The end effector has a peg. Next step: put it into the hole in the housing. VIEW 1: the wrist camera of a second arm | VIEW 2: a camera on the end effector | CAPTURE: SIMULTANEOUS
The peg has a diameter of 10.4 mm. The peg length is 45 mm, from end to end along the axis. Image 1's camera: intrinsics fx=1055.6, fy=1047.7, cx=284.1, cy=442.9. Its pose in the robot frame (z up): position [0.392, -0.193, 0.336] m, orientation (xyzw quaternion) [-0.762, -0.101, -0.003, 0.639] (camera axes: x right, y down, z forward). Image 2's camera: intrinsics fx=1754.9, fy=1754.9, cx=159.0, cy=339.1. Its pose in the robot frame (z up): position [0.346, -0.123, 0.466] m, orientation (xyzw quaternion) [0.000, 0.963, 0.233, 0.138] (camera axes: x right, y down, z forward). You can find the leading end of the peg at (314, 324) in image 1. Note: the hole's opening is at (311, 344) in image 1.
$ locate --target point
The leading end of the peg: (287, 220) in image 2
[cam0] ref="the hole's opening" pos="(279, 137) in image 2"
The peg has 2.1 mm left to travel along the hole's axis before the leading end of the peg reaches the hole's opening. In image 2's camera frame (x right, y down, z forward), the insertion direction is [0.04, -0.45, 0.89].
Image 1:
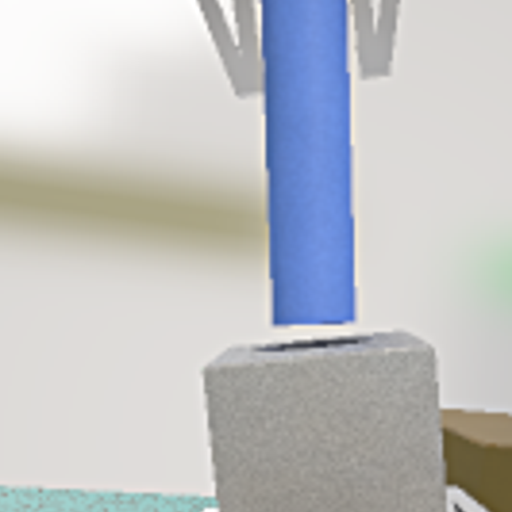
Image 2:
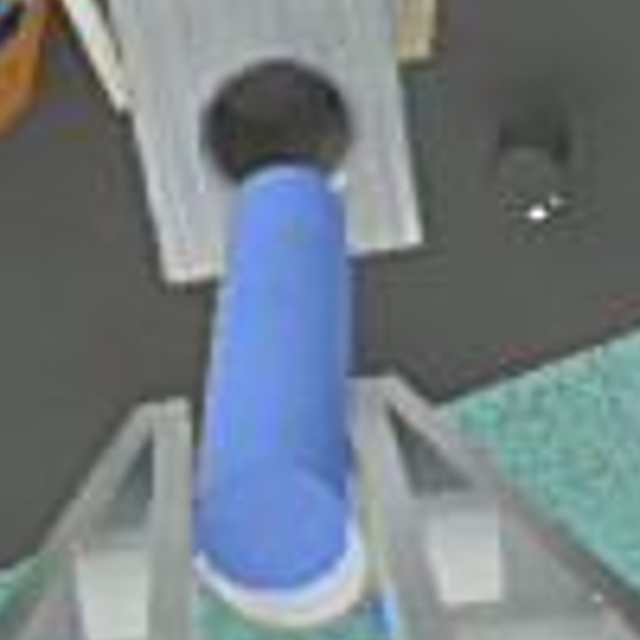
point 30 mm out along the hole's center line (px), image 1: (287, 83)
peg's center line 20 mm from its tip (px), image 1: (308, 161)
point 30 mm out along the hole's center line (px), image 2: (289, 283)
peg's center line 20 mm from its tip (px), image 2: (280, 334)
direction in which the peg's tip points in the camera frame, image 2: [0.09, -0.50, 0.86]
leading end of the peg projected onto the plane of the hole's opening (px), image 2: (286, 211)
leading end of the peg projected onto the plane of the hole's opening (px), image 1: (315, 340)
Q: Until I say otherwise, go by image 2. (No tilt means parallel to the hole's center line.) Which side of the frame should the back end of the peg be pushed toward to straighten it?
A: Right
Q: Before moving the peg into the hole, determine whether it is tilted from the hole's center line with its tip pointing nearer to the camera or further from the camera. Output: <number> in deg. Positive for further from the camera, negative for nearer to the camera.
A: -3
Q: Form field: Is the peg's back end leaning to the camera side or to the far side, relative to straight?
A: The back end leans 3° to the far side.
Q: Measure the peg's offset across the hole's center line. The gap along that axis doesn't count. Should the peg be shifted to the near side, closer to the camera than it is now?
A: Yes
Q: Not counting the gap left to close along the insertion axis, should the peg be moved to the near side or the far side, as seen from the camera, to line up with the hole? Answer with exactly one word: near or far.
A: near
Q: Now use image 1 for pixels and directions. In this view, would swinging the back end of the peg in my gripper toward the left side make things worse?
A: No
